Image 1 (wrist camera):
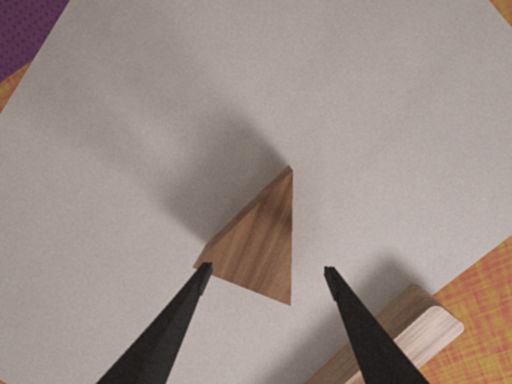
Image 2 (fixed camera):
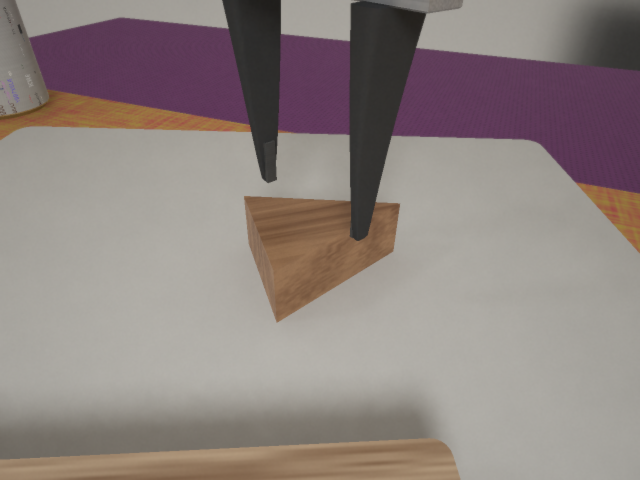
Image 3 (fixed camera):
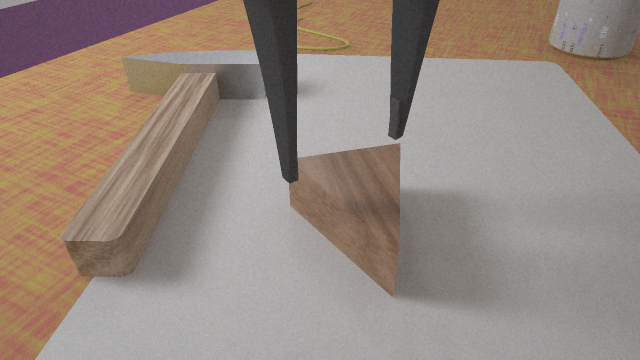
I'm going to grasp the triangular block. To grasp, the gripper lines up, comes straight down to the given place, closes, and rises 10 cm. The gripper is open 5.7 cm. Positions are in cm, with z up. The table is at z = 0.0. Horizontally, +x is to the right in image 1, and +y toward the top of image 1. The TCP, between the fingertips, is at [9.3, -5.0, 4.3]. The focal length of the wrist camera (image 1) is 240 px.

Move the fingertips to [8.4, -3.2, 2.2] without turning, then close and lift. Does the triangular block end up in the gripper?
Yes.

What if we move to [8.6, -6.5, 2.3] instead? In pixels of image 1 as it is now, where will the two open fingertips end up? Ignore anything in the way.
[210, 272] and [303, 276]

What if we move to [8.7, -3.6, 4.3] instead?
[200, 241] and [313, 244]

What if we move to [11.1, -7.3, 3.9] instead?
[248, 301] and [353, 306]

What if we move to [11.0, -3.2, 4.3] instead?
[244, 235] and [360, 238]

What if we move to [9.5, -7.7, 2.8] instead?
[222, 295] and [318, 299]

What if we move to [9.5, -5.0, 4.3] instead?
[217, 266] and [328, 270]
